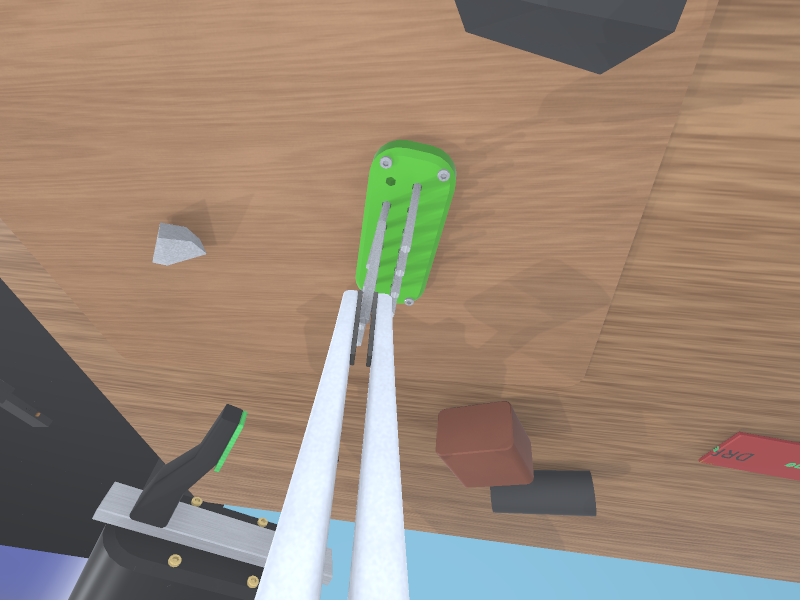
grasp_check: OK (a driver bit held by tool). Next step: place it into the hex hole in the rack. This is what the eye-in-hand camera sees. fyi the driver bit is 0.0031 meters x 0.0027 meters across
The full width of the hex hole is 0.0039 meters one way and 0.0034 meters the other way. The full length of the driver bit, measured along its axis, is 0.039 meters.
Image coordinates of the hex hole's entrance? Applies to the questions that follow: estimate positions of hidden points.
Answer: (390, 181)
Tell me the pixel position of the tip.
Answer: (382, 223)
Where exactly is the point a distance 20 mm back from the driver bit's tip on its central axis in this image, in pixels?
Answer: (373, 269)
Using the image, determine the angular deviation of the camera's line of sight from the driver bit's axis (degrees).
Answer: 41°
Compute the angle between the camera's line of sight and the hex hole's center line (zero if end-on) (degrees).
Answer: 32°
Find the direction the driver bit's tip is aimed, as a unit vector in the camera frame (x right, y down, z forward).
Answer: [0.10, -0.77, 0.63]
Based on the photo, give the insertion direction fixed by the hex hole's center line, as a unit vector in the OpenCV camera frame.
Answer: [0.13, -0.71, 0.69]
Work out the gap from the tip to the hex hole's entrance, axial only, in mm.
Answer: 24.8 mm
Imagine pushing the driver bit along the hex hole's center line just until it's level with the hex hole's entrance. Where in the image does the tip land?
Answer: (392, 182)
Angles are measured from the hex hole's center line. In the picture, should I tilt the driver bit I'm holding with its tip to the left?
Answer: No
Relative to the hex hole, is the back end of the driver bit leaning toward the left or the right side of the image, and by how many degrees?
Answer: Toward the right side, 3 degrees
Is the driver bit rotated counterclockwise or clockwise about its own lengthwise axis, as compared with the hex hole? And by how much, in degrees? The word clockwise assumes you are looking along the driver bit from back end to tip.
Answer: Unclear from this view: somewhere between 13° clockwise and 18° counterclockwise. I'd look again from closer, or from another side.
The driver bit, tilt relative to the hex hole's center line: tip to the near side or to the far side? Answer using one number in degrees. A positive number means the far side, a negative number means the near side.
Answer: -4
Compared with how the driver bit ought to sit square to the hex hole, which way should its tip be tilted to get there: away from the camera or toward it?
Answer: Away from the camera
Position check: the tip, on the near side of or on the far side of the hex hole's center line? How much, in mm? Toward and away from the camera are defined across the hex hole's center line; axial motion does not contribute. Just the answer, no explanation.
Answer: Far side, 0.2 mm
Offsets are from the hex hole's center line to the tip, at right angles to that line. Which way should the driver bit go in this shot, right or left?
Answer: It should go left.
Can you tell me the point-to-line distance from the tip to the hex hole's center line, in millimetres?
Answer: 0.8 mm
